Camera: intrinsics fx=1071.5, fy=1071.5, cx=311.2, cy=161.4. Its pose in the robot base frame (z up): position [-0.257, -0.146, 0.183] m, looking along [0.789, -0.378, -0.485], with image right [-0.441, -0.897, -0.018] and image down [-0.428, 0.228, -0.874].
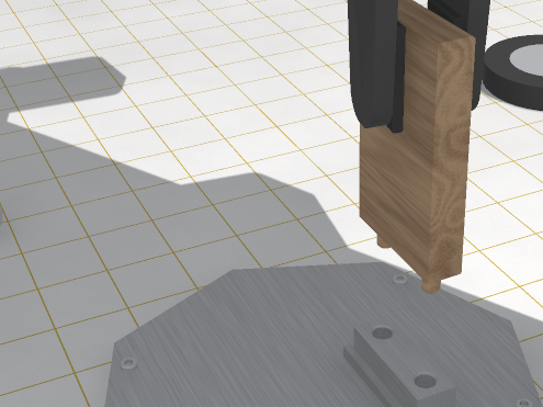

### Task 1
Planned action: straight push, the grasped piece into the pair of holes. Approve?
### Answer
Yes. It's lined up and straight, so push it straight in.

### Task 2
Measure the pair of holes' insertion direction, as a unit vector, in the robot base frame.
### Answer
[0.00, 0.00, -1.00]

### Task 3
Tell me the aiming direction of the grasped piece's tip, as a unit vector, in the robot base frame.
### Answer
[0.00, 0.00, -1.00]

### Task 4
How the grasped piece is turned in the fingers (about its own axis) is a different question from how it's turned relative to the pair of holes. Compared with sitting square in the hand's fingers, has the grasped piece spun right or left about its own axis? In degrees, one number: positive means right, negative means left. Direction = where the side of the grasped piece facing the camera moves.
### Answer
8
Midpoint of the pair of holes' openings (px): [403, 355]
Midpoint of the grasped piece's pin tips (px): [407, 266]
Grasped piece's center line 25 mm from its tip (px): [410, 173]
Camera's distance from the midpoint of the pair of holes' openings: 26.9 cm
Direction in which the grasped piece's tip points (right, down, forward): [0.02, 0.87, 0.48]
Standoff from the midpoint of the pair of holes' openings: 26.3 mm
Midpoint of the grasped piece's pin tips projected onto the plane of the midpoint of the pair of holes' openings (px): [404, 355]
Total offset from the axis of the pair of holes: 0.4 mm
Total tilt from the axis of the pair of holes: 0°
